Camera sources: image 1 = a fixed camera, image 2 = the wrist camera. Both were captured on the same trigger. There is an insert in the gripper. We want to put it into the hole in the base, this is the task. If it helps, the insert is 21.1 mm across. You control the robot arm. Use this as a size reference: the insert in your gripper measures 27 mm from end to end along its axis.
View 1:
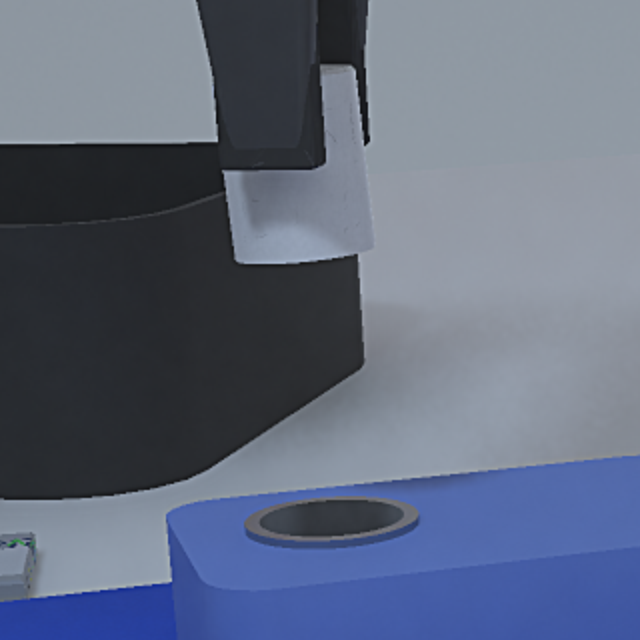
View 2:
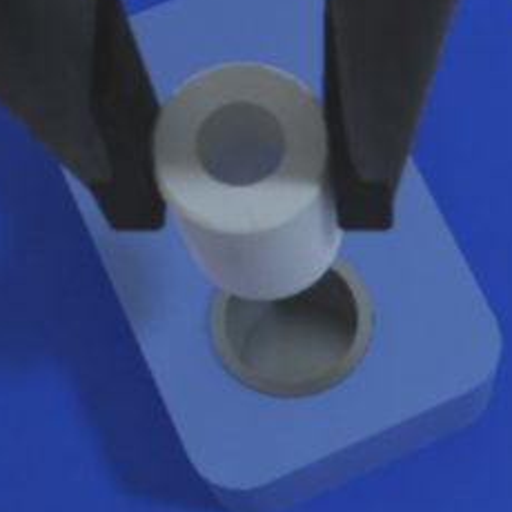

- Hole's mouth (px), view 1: (331, 517)
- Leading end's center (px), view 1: (305, 252)
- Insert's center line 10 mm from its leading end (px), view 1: (297, 185)
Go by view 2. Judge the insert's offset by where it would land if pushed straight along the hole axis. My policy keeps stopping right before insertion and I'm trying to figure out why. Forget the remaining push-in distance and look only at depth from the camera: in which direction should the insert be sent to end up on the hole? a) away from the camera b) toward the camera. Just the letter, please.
a
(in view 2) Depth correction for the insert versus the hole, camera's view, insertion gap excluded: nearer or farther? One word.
farther
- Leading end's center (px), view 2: (264, 225)
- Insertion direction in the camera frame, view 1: [0.03, 0.95, 0.30]
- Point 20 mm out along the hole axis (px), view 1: (323, 391)
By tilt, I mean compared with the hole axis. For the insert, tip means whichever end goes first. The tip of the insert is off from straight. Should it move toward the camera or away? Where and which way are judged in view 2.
toward
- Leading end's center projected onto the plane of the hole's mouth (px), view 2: (290, 325)
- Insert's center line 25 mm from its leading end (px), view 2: (242, 149)
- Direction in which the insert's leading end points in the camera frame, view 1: [0.08, 0.95, 0.30]
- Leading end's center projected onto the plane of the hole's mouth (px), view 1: (324, 517)
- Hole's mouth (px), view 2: (291, 318)
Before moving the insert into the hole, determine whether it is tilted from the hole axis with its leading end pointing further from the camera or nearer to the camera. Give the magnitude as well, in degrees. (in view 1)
Nearer, 1°
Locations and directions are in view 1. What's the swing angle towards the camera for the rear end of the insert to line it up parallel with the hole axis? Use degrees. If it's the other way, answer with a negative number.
1
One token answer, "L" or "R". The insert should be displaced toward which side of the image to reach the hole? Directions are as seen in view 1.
R
